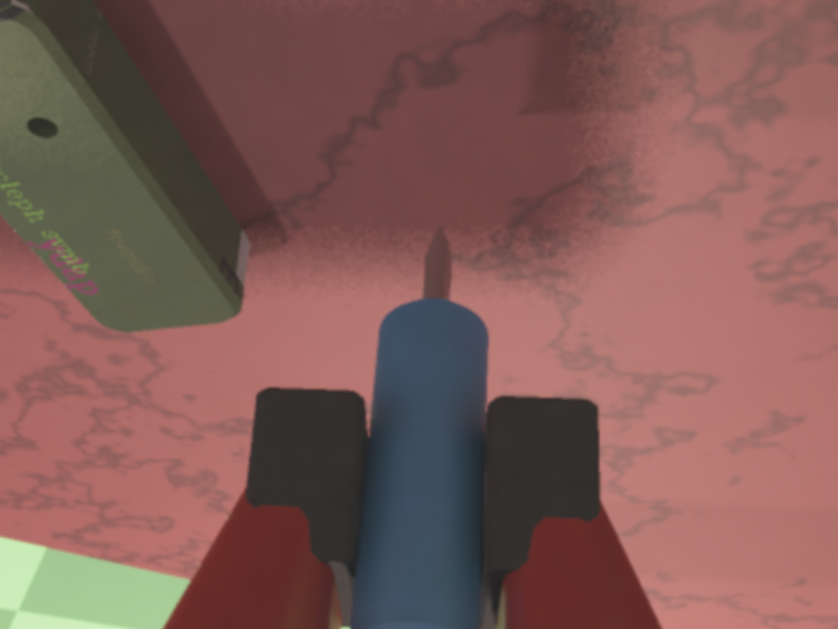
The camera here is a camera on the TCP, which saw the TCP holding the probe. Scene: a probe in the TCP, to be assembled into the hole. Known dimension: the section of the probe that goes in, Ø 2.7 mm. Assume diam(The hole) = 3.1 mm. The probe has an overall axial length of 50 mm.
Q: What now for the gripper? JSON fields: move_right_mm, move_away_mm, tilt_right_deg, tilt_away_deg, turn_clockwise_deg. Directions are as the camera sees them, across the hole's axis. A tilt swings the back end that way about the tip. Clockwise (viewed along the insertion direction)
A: {"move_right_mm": -40.6, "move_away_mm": -3.2, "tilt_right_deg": 3, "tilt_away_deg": 10, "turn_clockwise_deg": 0}
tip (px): (440, 227)
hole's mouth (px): (42, 127)
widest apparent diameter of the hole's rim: 33 px
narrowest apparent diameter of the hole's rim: 19 px
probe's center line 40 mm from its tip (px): (418, 565)
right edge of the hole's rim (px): (58, 130)
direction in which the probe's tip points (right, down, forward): [0.08, -0.79, 0.60]
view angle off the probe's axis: 45°
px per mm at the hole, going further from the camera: 6.4
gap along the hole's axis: 2.7 mm
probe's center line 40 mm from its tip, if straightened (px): (424, 599)
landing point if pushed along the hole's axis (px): (441, 205)
